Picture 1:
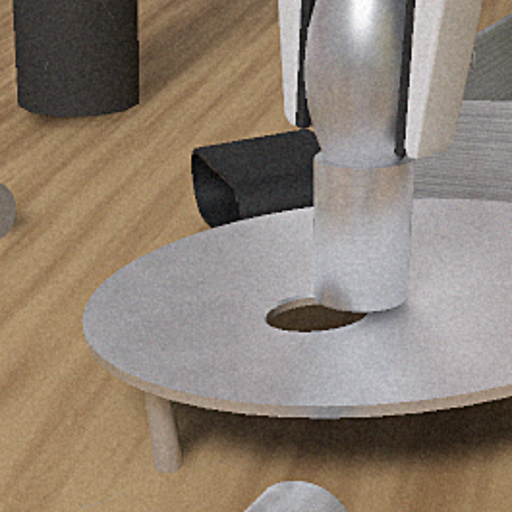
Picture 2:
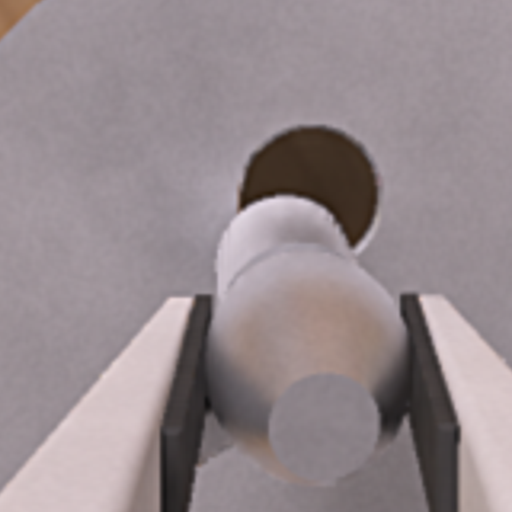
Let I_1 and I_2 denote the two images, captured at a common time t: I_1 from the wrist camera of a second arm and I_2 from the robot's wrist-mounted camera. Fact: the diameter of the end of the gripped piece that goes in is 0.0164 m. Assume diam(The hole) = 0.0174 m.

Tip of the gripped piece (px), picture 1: [360, 297]
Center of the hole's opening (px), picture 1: [315, 311]
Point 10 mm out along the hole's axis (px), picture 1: [311, 256]
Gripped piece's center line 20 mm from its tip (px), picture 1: [363, 182]
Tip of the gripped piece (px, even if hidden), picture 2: [283, 260]
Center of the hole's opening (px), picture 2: [310, 198]
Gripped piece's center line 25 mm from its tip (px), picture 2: [297, 319]
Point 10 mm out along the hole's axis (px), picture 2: [320, 209]
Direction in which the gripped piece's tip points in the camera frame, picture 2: [-0.15, -0.10, 0.98]
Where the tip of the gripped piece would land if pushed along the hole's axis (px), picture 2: [282, 259]
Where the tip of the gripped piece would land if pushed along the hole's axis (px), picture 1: [360, 301]

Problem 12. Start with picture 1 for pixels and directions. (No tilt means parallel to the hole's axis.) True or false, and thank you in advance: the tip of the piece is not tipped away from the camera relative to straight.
True

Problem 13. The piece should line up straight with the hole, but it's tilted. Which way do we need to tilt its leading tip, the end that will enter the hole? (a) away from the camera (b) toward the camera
a

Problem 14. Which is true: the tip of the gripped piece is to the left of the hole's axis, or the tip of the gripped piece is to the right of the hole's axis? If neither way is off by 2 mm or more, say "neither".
Right

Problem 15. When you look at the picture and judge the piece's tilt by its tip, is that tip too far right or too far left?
The tip is too far left.

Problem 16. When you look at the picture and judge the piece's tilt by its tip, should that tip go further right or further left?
The tip should go further right.

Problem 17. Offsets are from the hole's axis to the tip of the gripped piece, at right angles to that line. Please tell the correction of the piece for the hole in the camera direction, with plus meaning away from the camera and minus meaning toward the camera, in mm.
-3.2 mm
